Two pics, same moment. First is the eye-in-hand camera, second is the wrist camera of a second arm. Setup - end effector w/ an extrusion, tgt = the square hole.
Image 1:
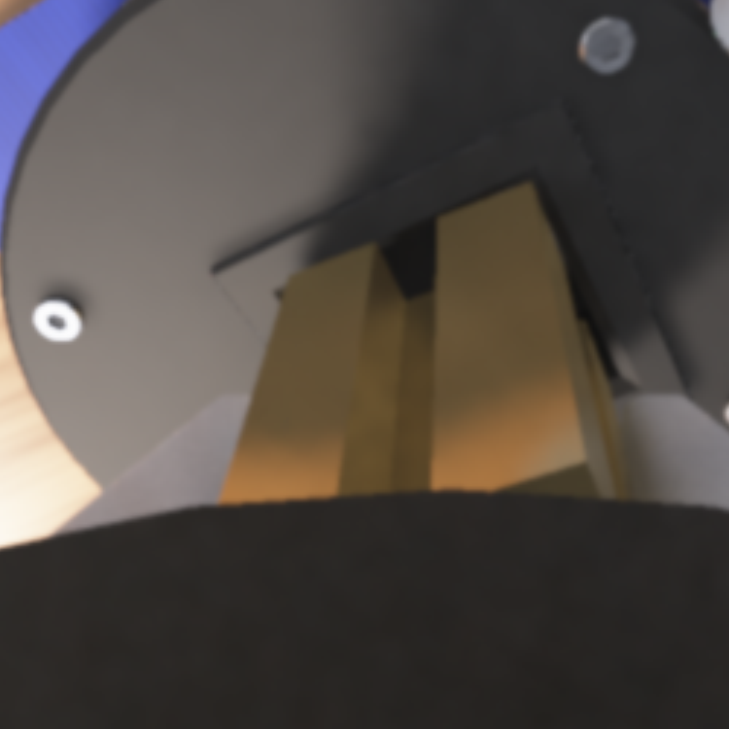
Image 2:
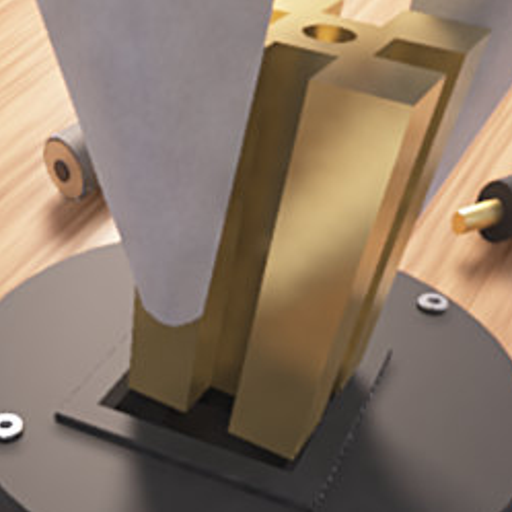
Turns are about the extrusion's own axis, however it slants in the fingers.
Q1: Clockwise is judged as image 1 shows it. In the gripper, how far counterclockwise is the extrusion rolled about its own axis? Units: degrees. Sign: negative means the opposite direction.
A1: +22.4
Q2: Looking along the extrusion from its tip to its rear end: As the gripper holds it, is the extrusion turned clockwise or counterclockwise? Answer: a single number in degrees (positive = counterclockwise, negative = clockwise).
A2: -22.4
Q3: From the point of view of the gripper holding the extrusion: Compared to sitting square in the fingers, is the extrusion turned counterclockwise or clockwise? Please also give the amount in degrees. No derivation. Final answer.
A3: 22.4° counterclockwise
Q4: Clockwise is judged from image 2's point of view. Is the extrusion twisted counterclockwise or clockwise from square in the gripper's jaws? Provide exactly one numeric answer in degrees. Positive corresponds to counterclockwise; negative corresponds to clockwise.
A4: +22.4
